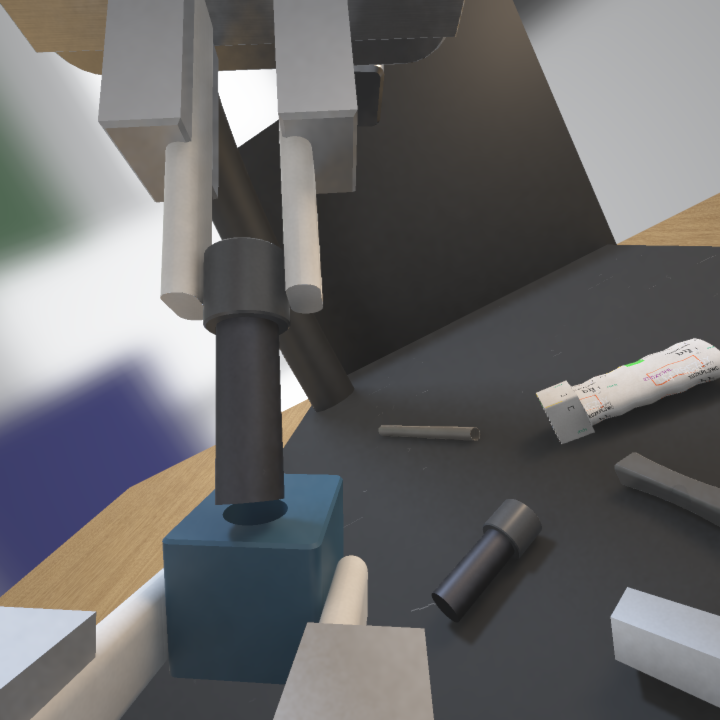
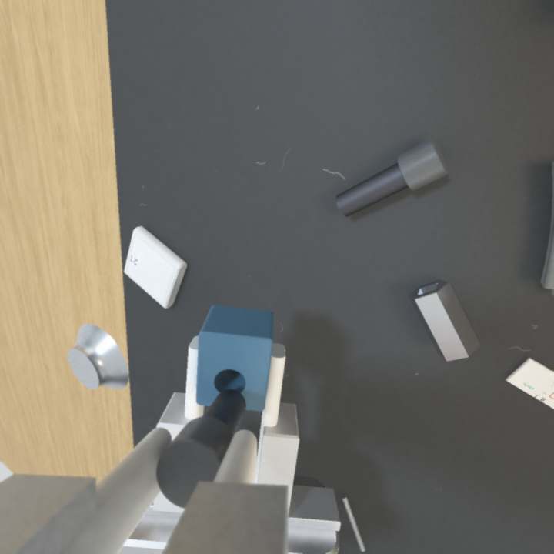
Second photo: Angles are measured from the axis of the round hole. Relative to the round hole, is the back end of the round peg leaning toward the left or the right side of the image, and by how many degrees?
Toward the left side, 8 degrees

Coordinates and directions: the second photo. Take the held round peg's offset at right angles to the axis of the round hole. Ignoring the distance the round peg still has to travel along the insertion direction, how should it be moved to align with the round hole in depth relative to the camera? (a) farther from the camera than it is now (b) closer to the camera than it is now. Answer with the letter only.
b

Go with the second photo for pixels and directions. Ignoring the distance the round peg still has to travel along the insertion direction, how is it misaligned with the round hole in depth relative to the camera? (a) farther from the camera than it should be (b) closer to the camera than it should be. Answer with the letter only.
a

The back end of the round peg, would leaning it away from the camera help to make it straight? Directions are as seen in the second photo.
Yes

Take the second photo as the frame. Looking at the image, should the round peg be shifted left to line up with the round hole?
Yes
